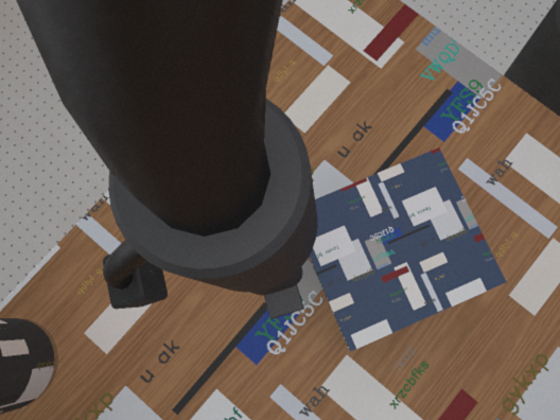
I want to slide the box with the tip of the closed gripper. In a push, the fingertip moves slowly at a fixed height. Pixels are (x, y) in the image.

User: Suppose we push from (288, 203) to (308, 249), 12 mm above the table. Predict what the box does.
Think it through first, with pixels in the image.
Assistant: In the image, it goes mostly down.
The center of mass is at (391, 251). Projected to the push's height, it's at (388, 254).
The push's line passes left of the center of mass.
Pushing down, left of the center of mass, turns it counterclockwise.
Answer: It slides, and turns counterclockwise by about 20° (seen from above).
